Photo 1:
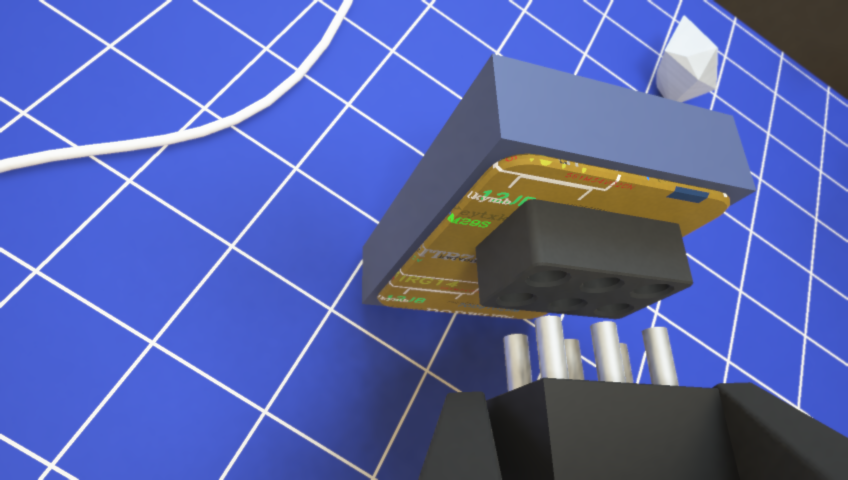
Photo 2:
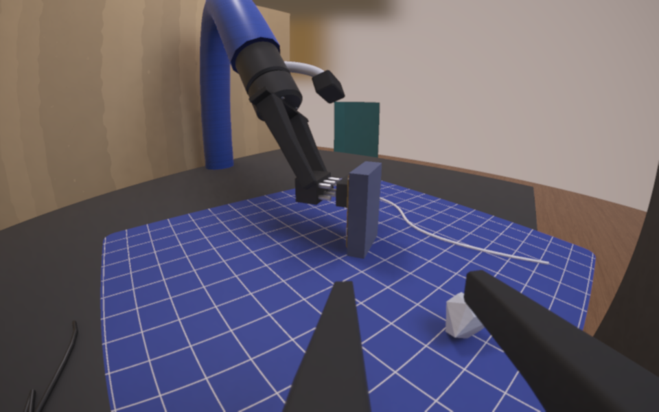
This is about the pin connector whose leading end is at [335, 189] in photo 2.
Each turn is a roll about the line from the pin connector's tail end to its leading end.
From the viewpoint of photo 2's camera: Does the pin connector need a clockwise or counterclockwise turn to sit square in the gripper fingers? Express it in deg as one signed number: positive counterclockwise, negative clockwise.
-23

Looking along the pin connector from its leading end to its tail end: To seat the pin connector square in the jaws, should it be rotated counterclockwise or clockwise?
Clockwise

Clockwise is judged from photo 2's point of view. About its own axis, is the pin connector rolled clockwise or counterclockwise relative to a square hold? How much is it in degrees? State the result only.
23° counterclockwise

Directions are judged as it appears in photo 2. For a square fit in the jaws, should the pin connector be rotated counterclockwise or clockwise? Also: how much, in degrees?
23° clockwise
